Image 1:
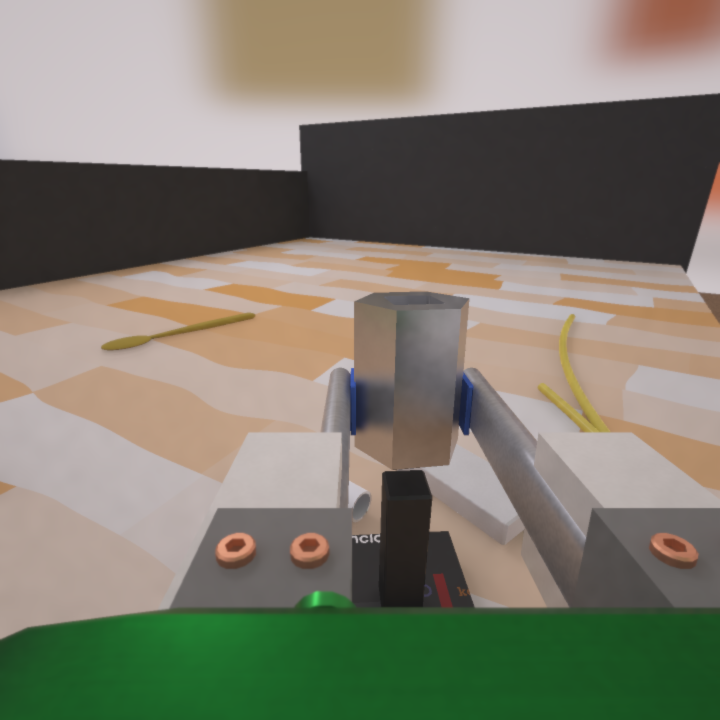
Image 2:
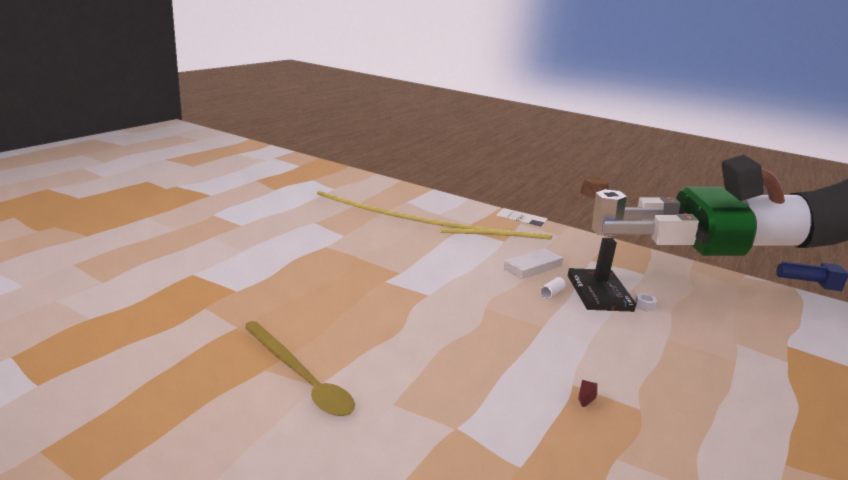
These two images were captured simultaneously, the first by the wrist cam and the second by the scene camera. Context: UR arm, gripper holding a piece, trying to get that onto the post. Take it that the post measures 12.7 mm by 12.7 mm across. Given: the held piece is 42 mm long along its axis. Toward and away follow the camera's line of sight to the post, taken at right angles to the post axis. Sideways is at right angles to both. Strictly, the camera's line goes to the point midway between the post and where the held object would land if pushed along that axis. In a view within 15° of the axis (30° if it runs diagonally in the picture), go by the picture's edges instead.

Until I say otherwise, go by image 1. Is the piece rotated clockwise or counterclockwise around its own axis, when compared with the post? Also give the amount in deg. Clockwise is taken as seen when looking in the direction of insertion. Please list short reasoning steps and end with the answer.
Across its lower end, its midline runs from (357, 447) to (454, 439)
Matched to the post, that would run from (357, 444) to (456, 441)
So it's rolled about 6° counterclockwise
So: counterclockwise, 6°
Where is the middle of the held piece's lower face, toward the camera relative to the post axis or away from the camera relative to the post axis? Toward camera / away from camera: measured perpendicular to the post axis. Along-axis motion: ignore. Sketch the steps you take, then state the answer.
Image 1: lower end at (407, 443), post at (406, 482)
Image 2: lower end at (606, 231), post at (609, 239)
Let g be the gap along the axis, d the offset away from image 1's camera, and s the offset to the right in image 1
s ≈ -0.5 mm
In image 1 it looks 10.9 mm out along the axis: 0.79 g + 0.62 d = 10.9
In image 2 it looks -5.3 mm across the axis (right is positive): -0.98 d - 0.21 s = -5.3
Solving: g = 9.5 mm, d = 5.5 mm
So: away
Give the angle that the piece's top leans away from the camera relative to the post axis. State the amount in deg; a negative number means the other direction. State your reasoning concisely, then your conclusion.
If it were straight, the piece would be seen about 57° from end-on
It's seen about 61° from end-on
Its top leans 61 - 57 = 4° away from the camera, so its lower end points toward the camera
So: 4
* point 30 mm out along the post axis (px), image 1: (412, 388)
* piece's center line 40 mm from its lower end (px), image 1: (412, 306)
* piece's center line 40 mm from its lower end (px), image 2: (611, 195)
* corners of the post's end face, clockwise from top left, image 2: (602, 237), (612, 237), (616, 242), (606, 241)
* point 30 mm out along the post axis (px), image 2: (615, 213)
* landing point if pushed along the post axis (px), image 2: (604, 239)
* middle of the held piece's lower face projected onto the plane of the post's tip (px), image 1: (405, 470)
